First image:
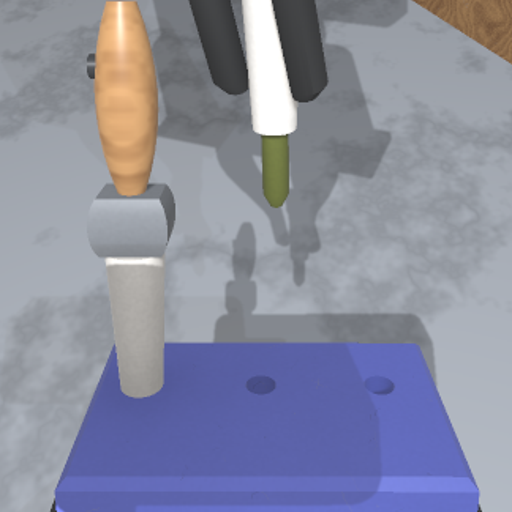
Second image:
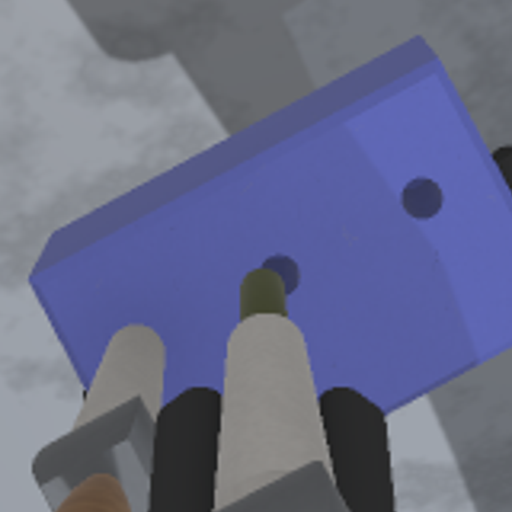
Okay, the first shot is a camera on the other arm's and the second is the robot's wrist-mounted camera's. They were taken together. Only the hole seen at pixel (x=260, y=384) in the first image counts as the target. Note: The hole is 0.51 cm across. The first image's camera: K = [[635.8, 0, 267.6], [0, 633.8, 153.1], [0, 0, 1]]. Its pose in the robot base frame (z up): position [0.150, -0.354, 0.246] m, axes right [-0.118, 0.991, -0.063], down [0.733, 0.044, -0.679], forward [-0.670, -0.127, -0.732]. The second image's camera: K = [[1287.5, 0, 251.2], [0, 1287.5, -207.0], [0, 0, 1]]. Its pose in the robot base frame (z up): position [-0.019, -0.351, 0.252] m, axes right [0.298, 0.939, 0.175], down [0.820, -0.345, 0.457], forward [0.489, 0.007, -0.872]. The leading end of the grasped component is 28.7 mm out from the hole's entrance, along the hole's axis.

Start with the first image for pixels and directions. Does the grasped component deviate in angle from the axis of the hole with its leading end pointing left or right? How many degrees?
right, 2°

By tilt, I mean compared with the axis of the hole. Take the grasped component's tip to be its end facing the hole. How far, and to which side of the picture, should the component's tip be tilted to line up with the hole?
2° to the left

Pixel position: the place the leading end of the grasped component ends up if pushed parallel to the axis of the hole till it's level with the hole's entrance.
[274, 353]

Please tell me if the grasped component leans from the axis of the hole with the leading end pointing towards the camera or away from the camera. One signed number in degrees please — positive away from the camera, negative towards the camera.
7

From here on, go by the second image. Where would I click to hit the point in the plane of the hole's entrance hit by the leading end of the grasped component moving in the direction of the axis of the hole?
[261, 199]

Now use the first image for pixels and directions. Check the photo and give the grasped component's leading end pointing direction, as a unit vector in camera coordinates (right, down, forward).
[0.02, 0.92, 0.39]

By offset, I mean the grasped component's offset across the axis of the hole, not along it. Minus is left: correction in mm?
-2.3 mm

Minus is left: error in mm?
2.3 mm

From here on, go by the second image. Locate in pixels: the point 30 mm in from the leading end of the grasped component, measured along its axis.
[273, 458]

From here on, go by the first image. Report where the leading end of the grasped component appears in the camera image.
[276, 204]

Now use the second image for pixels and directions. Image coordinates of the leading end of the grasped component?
[261, 278]

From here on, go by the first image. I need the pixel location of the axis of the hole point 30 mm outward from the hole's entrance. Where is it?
[261, 217]

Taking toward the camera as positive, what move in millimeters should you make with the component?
9.2 mm

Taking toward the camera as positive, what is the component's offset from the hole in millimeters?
-9.2 mm

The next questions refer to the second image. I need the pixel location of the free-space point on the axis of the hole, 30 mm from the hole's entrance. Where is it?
[283, 377]

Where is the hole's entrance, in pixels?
[279, 275]

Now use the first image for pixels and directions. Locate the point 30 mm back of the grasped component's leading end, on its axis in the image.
[272, 27]

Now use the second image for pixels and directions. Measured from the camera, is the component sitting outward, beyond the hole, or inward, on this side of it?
Inward
